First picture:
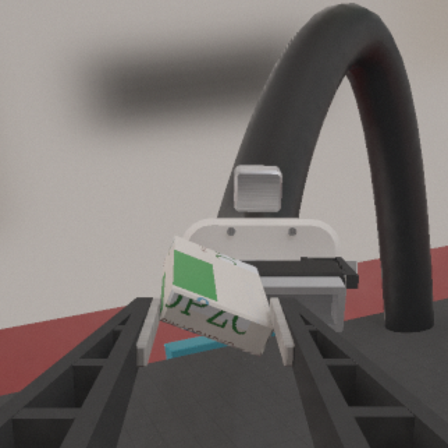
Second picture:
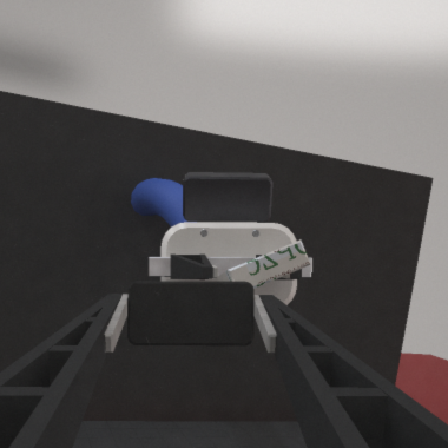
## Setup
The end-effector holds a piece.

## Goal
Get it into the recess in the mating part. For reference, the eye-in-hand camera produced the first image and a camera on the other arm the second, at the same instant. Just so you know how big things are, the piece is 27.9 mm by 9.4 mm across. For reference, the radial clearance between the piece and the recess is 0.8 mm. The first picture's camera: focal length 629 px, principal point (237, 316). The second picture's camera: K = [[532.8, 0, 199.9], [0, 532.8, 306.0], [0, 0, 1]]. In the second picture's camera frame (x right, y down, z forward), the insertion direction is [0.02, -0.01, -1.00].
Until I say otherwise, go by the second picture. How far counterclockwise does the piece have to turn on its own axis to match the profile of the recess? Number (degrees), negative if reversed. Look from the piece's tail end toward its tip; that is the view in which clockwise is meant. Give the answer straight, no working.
23

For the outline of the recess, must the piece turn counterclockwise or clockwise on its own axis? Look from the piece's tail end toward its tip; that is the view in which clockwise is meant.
counterclockwise
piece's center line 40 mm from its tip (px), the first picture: (216, 312)
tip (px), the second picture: (269, 267)
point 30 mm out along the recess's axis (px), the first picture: (304, 349)
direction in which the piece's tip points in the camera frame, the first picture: [-0.08, -0.39, 0.92]

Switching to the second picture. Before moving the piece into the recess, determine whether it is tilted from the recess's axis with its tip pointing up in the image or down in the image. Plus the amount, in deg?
0°

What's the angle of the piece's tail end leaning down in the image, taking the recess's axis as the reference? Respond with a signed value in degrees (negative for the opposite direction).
0
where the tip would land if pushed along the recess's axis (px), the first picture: (210, 263)

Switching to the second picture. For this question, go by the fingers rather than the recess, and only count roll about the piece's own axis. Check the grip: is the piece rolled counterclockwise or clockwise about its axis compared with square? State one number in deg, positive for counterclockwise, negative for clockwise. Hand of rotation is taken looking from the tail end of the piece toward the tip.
-23
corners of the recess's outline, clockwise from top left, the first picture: (248, 294), (338, 294), (335, 325), (247, 325)
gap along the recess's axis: 1 mm

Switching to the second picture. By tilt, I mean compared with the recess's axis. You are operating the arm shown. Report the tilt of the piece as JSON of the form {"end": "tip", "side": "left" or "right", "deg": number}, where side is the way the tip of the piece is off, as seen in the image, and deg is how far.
{"end": "tip", "side": "right", "deg": 3}

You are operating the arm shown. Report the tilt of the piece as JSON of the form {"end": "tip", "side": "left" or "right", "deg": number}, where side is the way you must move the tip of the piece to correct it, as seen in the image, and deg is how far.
{"end": "tip", "side": "left", "deg": 3}
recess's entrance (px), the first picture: (292, 309)
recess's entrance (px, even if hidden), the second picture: (190, 313)
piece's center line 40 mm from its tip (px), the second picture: (251, 275)
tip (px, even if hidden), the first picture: (210, 264)
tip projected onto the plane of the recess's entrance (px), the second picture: (270, 266)

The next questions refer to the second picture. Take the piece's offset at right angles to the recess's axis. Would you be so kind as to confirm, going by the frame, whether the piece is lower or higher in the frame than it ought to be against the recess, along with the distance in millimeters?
Higher, 16 mm

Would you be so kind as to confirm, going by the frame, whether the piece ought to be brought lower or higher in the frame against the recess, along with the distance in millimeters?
Lower, 16 mm

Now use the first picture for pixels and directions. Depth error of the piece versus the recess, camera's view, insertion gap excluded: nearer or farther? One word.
nearer

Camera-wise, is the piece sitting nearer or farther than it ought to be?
nearer
